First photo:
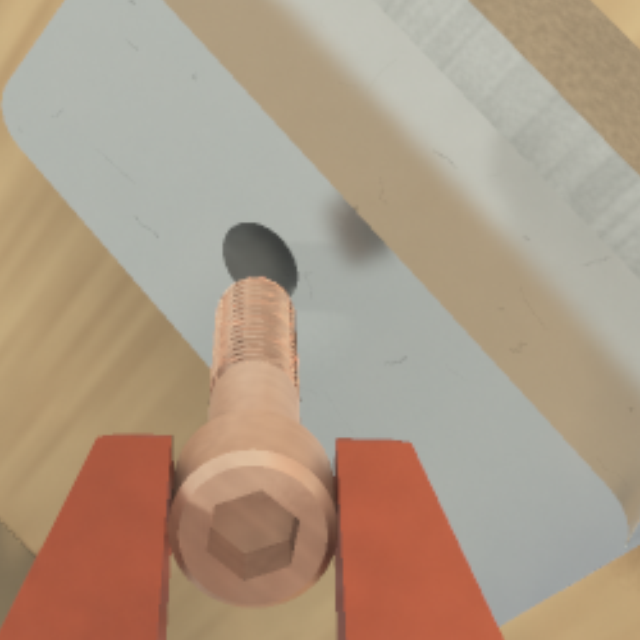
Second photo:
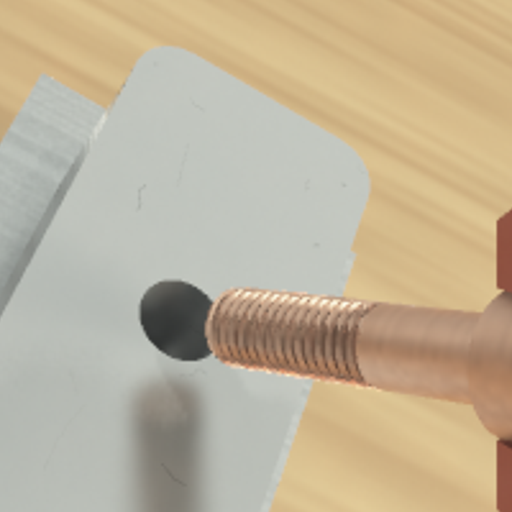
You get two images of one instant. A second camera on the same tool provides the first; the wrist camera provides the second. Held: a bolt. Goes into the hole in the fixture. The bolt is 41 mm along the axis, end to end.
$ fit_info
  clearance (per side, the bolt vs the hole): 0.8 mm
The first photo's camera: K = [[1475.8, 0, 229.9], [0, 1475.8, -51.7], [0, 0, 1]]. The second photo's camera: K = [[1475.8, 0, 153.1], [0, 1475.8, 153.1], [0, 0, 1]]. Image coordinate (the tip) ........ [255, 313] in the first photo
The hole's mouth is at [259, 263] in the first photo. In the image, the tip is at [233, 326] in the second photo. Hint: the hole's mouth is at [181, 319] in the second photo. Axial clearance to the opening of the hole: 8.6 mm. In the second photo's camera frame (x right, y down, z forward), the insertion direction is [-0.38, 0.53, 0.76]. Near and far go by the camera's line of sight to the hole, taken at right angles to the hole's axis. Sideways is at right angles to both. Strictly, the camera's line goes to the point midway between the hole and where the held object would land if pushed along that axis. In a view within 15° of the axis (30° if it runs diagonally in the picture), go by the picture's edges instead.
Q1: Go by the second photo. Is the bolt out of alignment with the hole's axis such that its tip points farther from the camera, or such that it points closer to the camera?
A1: farther

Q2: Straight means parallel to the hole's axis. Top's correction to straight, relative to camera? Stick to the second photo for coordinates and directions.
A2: 10° away from the camera.
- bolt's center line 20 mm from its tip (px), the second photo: [386, 346]

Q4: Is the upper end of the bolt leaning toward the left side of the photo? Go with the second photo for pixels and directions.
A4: No

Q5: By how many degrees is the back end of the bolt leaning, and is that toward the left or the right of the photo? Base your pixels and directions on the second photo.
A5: 33°, toward the right.
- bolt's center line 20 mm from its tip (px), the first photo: [254, 403]
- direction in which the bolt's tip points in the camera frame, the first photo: [0.02, -0.15, 0.99]

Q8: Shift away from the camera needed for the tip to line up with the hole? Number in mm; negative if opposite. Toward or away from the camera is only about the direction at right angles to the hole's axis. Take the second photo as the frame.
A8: 2.6
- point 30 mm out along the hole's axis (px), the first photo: [80, 417]
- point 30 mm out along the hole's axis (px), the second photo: [311, 169]
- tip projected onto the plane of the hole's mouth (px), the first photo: [300, 272]
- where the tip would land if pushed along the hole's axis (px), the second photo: [199, 363]
